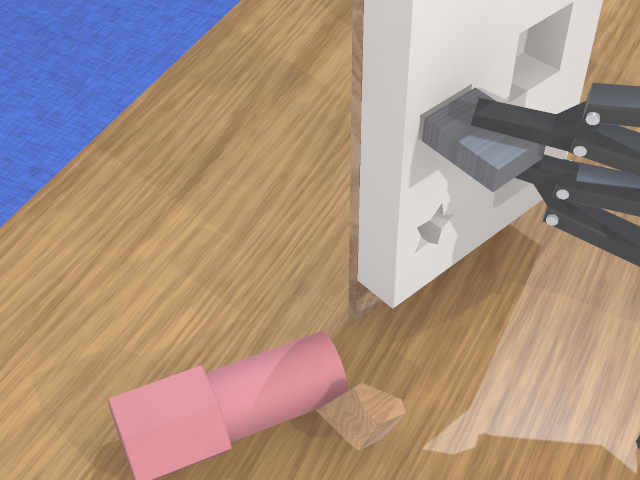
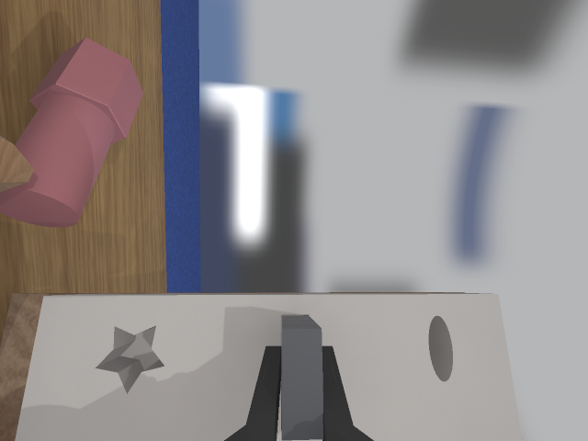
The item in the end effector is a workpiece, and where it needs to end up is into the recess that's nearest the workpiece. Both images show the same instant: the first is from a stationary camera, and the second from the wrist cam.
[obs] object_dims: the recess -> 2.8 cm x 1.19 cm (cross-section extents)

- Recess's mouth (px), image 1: (445, 111)
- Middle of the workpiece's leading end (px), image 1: (448, 113)
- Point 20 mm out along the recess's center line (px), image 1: (485, 137)
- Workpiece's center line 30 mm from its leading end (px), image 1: (509, 156)
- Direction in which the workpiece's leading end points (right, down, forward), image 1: [-0.66, -0.57, 0.49]
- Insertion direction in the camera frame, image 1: [-0.67, -0.53, 0.53]
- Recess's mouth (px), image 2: (295, 351)
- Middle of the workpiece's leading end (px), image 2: (295, 352)
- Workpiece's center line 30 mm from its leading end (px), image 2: (301, 375)
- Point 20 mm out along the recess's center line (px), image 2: (301, 365)
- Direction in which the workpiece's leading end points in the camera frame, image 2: [-0.05, 0.23, 0.97]
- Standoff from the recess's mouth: 2 mm
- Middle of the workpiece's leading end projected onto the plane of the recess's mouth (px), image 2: (295, 351)
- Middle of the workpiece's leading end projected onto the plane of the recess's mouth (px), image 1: (445, 111)

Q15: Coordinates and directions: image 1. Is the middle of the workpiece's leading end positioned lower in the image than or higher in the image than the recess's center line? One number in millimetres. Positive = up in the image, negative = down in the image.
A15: 0

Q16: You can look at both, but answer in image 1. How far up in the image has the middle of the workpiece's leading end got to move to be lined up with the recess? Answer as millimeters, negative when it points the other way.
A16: 0

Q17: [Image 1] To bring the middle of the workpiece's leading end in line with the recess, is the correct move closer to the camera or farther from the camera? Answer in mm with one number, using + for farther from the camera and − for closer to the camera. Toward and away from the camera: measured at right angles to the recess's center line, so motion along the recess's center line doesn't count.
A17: 0

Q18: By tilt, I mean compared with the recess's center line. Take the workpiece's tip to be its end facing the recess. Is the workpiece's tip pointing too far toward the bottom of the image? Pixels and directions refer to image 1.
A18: No

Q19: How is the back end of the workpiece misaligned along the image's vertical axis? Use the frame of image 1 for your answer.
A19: Tilted down

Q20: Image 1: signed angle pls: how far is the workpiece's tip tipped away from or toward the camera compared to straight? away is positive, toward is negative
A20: -2°

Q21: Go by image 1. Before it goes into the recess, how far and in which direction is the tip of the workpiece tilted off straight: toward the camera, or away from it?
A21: 2° toward the camera

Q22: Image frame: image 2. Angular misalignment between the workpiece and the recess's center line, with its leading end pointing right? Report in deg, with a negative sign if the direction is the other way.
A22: 3

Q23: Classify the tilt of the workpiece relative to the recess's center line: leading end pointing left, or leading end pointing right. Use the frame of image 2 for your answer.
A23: Right
